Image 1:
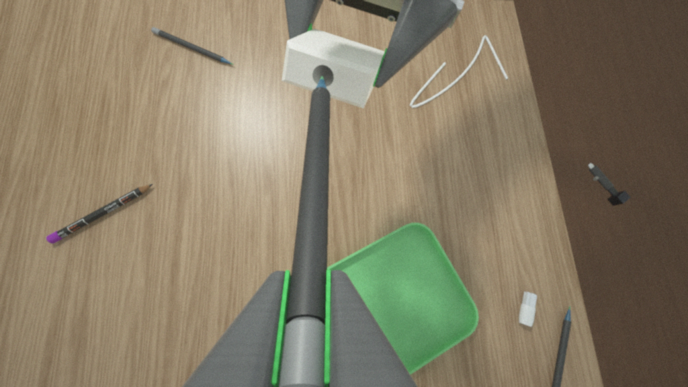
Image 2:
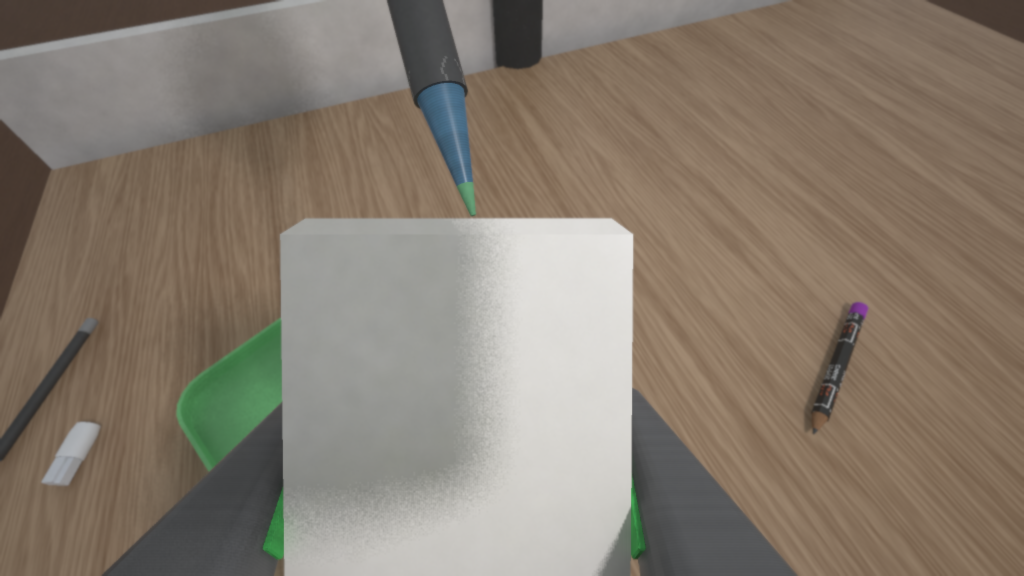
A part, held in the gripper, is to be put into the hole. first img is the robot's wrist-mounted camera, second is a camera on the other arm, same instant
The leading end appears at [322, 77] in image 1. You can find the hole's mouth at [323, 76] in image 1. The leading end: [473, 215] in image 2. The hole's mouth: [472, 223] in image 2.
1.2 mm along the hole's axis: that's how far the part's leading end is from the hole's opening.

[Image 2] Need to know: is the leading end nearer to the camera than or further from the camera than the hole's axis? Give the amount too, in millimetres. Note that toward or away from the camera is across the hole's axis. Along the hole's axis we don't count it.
0.0 mm
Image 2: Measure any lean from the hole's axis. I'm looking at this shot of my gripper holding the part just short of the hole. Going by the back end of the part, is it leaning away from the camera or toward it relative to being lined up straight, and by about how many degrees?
Away from the camera, 8°
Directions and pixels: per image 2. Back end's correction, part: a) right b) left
a
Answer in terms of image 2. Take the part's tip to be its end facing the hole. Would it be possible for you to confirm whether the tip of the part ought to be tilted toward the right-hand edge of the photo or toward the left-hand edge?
It ought to be tilted toward the left-hand edge.
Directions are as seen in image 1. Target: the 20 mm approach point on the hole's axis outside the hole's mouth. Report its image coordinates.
[310, 88]
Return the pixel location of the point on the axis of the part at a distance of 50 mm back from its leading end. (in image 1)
[317, 142]
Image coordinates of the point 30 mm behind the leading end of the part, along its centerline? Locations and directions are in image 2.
[419, 18]
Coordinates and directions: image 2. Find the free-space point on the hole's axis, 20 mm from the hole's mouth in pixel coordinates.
[472, 77]
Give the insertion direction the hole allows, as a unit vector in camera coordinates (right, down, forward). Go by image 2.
[0.00, 1.00, 0.03]
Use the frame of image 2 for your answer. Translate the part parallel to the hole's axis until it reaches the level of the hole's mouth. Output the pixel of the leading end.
[473, 223]
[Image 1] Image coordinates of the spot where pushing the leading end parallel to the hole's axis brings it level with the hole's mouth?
[322, 76]
